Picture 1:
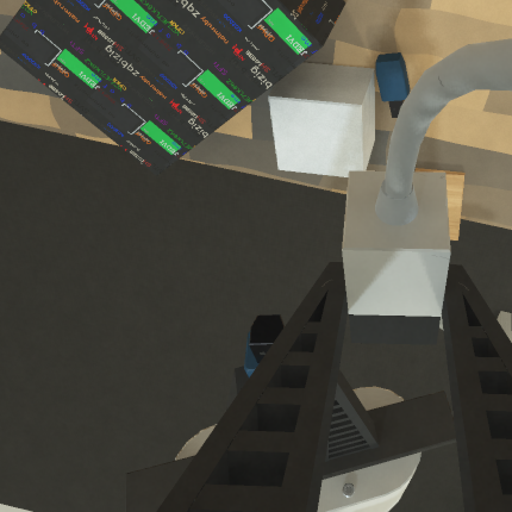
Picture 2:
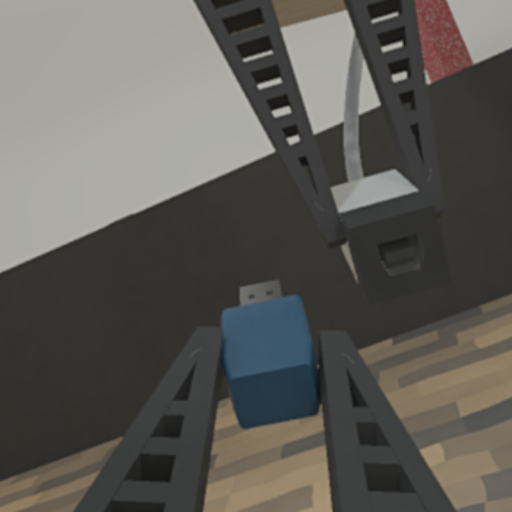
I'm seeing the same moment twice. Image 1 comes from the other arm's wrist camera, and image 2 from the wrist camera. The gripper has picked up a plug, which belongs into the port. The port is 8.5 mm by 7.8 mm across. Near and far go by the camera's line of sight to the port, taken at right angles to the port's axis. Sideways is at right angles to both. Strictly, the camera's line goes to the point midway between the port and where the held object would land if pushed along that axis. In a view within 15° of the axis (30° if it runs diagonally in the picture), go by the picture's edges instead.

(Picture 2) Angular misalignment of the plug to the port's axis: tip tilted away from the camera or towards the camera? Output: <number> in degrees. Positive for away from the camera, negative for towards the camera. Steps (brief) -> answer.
If it were straight, the plug would be seen about 22° from end-on
It's seen about 24° from end-on
Its back end leans 24 - 22 = 2° away from the camera, so its tip points towards the camera
=> -2
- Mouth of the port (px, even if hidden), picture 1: x=394, y=306
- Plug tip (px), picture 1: x=267, y=328
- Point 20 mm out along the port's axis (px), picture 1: x=393, y=343
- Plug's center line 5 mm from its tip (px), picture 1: x=270, y=337
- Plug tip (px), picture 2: x=262, y=299
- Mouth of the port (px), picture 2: x=401, y=255
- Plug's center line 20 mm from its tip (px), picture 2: x=268, y=347
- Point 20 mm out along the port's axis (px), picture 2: x=426, y=290
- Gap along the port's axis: 8.5 mm
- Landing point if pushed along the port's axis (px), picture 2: x=261, y=284
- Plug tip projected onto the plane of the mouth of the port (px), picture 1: x=261, y=312
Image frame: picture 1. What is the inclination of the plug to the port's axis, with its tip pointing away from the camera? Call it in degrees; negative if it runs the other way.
-2
